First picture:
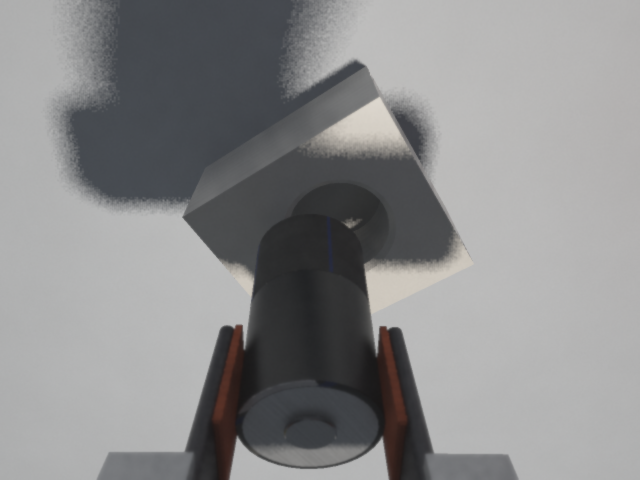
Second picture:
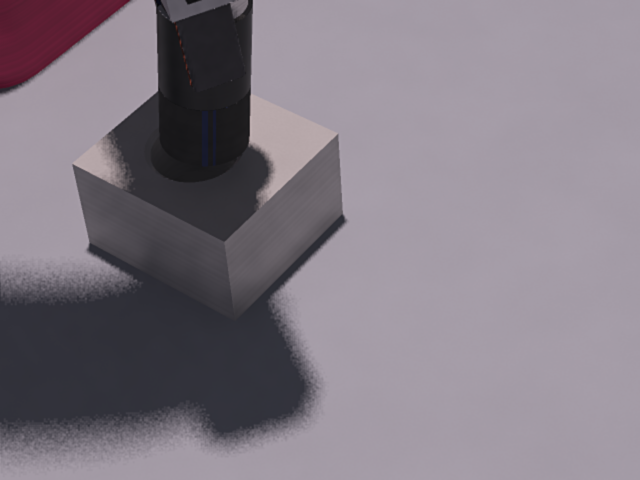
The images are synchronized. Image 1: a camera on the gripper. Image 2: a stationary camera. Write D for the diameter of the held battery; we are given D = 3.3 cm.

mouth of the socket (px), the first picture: (339, 231)
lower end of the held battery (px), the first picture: (310, 256)
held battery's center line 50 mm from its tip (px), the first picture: (310, 388)
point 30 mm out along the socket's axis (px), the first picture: (344, 283)
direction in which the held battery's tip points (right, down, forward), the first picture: [-0.02, -0.59, 0.80]
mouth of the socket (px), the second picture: (194, 147)
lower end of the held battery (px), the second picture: (204, 137)
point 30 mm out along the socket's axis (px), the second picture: (185, 86)
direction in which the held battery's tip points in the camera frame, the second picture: [-0.05, 0.73, 0.69]
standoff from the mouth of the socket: 12.2 mm
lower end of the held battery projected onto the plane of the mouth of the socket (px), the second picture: (208, 162)
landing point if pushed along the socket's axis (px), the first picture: (310, 237)
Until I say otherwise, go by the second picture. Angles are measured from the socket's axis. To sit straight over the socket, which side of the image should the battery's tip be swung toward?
Right
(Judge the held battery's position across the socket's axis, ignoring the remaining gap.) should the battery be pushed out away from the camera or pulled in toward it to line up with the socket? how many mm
pushed out away from the camera, 9.0 mm
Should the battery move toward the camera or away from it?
away
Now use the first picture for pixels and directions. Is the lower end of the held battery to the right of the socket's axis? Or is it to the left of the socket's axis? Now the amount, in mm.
left, 9.8 mm
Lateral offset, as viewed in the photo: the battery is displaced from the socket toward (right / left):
Left
